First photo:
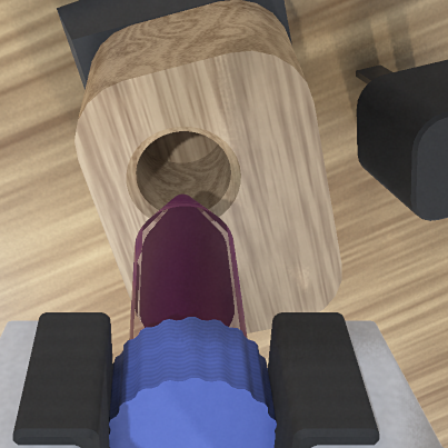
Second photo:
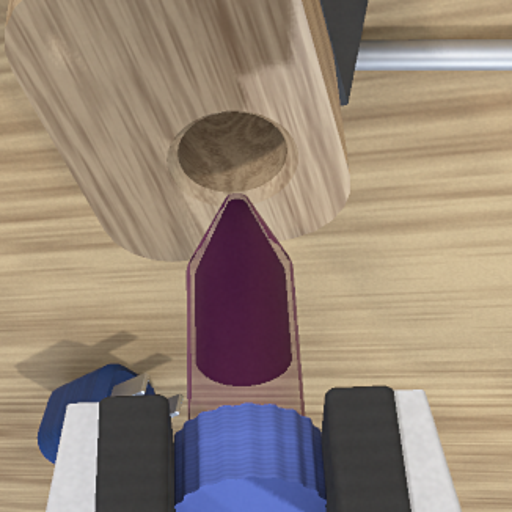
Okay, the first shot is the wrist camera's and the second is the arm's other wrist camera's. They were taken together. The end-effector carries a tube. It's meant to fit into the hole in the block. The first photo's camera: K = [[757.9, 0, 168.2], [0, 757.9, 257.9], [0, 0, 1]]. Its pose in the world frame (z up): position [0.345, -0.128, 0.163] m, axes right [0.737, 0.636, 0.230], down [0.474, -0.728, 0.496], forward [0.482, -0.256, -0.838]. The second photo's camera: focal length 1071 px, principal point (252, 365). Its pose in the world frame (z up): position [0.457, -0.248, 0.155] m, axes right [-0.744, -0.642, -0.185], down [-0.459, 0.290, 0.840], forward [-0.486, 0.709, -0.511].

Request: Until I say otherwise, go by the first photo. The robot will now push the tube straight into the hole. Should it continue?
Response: Yes. It's lined up and straight, so guide it straight in.
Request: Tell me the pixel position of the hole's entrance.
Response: (183, 179)
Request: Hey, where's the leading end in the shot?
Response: (182, 203)
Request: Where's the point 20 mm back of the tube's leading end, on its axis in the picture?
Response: (185, 281)
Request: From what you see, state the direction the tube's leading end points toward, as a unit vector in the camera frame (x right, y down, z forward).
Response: [-0.01, -0.56, 0.83]
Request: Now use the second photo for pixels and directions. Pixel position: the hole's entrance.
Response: (232, 161)
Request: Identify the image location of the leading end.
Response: (236, 201)
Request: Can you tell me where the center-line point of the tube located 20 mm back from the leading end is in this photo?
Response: (242, 319)
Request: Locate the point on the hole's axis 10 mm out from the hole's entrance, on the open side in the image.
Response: (235, 214)
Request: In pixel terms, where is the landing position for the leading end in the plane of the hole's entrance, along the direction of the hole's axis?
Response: (234, 161)
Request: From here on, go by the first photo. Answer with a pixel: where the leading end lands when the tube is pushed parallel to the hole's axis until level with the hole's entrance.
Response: (181, 179)
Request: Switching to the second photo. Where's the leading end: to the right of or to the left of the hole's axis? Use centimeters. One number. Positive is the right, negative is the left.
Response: 0.03
